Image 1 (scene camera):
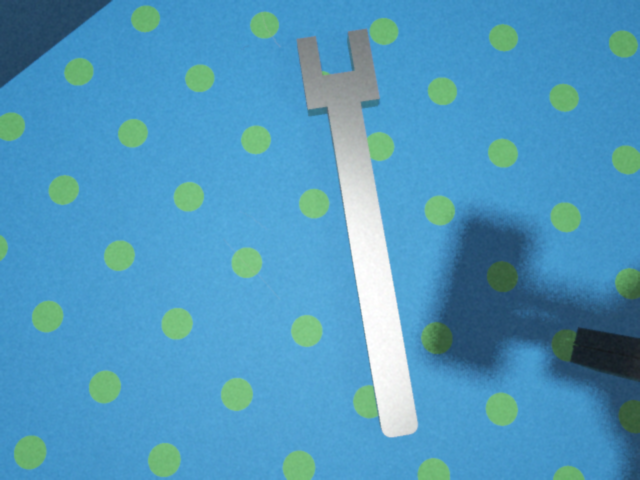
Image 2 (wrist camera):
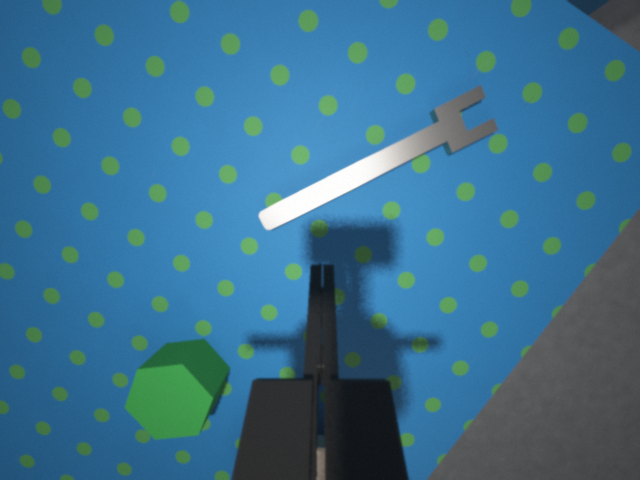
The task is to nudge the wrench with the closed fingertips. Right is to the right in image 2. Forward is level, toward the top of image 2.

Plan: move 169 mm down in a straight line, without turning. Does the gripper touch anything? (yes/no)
yes
